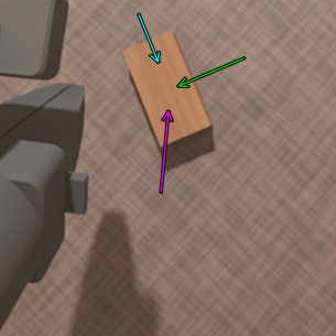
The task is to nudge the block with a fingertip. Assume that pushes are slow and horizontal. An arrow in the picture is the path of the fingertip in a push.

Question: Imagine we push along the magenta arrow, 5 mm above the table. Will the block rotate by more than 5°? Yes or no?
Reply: No
